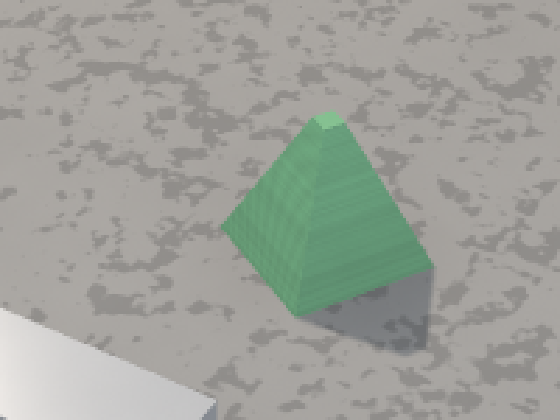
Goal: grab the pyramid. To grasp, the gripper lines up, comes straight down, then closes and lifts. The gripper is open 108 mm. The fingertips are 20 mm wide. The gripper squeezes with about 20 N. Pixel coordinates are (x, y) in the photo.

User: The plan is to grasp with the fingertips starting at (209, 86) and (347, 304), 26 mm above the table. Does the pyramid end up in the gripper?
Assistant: Yes
